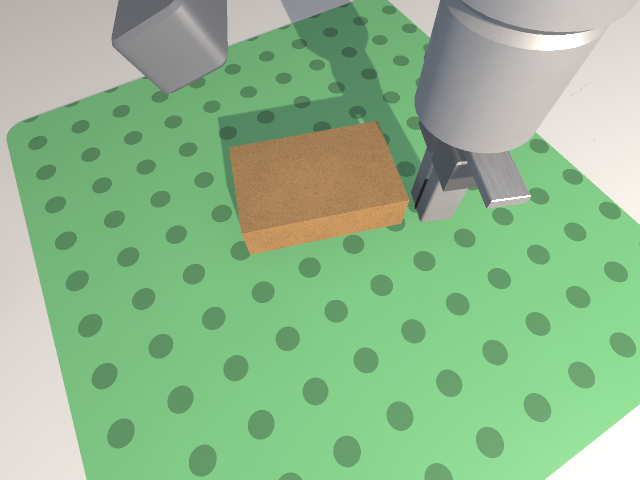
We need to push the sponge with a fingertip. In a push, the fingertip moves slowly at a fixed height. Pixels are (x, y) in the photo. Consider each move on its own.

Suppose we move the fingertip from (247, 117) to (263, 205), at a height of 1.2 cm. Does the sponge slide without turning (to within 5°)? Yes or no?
No

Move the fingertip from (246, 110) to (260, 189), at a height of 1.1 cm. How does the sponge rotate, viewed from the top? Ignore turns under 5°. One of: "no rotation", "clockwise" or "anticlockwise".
anticlockwise

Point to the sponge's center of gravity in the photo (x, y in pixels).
(315, 185)

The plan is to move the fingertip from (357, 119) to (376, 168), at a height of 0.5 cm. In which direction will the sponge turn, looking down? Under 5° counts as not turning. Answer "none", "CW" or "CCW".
CW

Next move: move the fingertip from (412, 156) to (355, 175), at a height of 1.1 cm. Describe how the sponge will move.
It slides along with almost no turn.

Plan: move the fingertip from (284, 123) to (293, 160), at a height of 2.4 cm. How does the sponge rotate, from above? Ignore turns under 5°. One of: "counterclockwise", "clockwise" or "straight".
counterclockwise

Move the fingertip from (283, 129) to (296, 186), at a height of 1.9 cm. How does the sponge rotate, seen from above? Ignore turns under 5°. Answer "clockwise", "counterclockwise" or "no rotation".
counterclockwise

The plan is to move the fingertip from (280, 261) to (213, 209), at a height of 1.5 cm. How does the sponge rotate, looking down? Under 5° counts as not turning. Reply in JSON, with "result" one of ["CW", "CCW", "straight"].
{"result": "CW"}

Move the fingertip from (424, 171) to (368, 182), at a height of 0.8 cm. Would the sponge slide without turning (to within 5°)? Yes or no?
Yes

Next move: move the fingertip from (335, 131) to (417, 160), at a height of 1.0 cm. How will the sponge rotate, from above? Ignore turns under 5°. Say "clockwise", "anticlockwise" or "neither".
clockwise
